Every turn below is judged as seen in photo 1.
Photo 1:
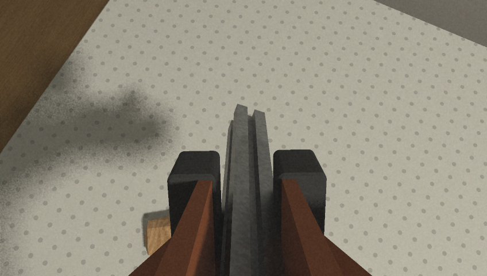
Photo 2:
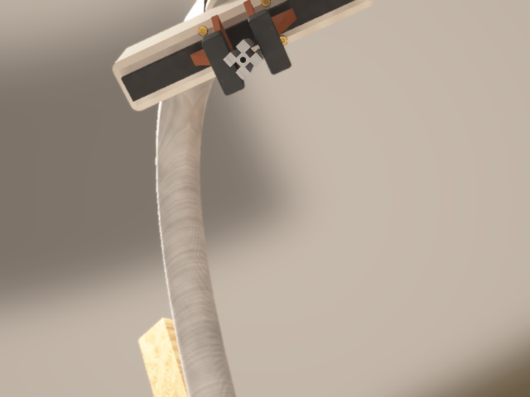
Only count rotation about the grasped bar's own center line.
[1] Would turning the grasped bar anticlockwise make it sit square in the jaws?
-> Yes
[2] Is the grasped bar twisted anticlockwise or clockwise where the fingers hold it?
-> Clockwise
